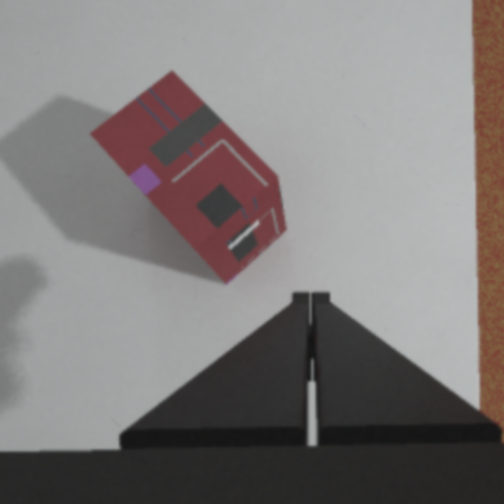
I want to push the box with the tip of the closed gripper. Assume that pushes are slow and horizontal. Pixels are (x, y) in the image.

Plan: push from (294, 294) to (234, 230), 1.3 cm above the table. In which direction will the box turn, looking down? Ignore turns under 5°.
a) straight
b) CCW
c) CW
a
